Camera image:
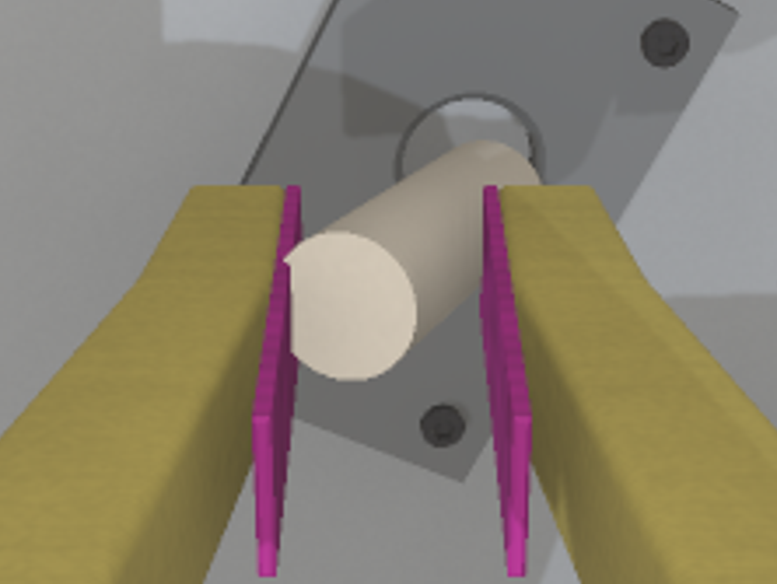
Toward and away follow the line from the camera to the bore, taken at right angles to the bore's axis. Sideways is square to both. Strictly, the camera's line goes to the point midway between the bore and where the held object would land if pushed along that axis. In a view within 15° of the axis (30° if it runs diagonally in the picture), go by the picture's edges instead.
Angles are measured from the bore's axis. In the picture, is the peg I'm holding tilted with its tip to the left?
No
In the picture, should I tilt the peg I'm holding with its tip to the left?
Yes
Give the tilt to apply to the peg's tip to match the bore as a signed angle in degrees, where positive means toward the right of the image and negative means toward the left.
-19°
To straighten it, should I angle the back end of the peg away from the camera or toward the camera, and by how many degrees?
Away from the camera, 20 degrees
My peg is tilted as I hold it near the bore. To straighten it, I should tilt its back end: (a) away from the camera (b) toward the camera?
a
